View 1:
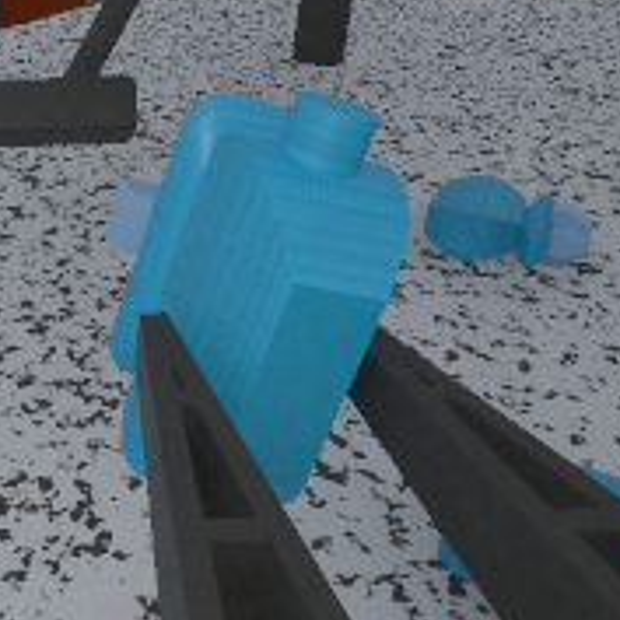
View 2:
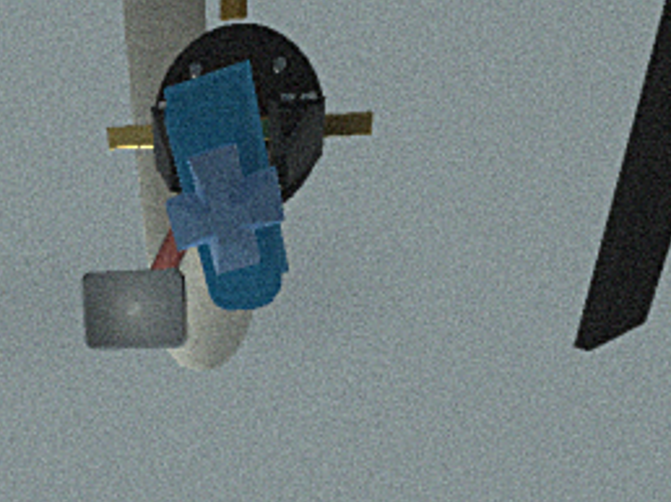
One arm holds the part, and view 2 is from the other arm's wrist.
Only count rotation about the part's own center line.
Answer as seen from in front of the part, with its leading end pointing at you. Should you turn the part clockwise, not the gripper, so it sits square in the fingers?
yes
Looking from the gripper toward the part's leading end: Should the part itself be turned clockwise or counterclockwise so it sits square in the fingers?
counterclockwise
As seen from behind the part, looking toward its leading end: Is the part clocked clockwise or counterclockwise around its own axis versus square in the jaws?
clockwise
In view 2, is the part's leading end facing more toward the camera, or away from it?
toward
